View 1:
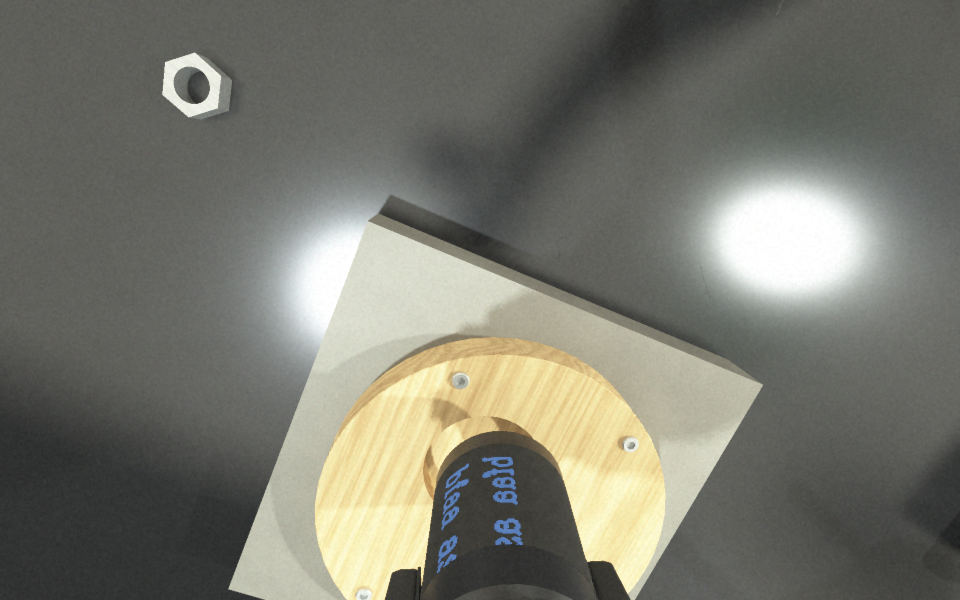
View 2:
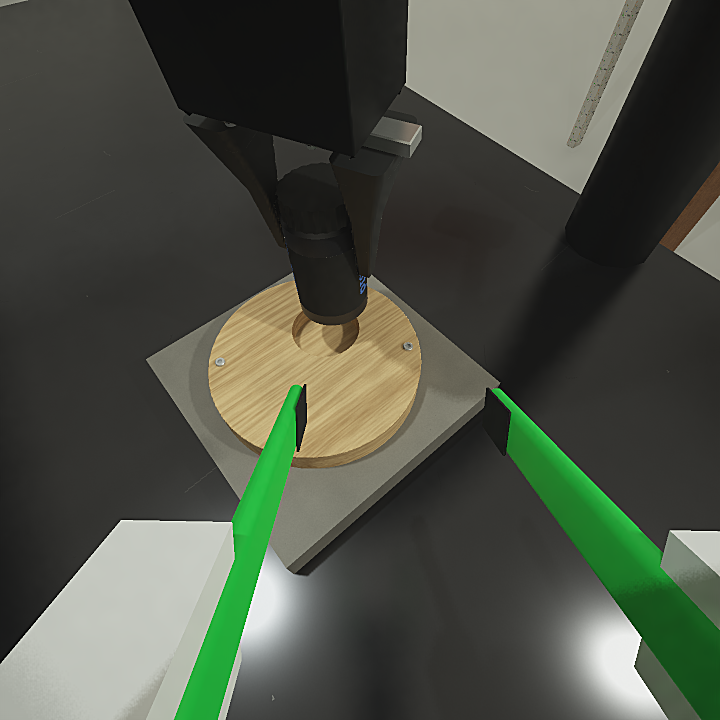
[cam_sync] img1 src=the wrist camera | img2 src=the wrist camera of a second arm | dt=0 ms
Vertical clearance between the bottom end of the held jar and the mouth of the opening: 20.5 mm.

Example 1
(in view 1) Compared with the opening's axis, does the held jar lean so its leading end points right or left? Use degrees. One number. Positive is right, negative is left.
3
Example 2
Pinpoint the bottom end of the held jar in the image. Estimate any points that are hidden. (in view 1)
(499, 485)
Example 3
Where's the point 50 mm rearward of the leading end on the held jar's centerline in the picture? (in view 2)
(324, 235)
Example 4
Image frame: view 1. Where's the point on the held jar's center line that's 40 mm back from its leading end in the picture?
(505, 578)
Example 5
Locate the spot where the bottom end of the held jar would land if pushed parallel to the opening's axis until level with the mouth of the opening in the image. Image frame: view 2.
(336, 322)
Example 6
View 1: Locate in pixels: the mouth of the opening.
(483, 470)
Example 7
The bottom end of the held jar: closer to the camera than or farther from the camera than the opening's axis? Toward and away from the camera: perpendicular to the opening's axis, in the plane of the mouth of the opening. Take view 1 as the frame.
Closer
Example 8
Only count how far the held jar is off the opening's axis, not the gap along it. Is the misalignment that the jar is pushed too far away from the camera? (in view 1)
No
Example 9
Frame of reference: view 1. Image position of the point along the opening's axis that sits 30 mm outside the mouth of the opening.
(489, 525)
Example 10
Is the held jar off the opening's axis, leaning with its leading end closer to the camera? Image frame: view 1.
No
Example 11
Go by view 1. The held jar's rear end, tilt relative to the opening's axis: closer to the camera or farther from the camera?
Closer
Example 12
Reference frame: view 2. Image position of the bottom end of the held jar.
(334, 301)
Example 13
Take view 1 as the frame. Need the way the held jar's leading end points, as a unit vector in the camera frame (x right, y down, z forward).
[0.00, -0.24, 0.97]
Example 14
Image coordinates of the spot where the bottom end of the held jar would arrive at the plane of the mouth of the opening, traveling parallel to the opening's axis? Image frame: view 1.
(494, 451)
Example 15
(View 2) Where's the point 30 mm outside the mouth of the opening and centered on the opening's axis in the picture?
(321, 298)
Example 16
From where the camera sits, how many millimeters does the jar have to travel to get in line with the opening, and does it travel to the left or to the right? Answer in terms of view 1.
5 mm, to the left
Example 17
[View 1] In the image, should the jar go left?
Yes
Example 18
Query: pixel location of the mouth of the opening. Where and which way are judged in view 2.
(325, 328)
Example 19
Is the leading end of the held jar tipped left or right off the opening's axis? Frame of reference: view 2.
Right
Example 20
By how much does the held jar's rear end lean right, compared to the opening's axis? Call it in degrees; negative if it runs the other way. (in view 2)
-2
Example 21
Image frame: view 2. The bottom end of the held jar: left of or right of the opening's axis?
Right
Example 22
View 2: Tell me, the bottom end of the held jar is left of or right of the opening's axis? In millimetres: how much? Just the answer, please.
Right, 8 mm
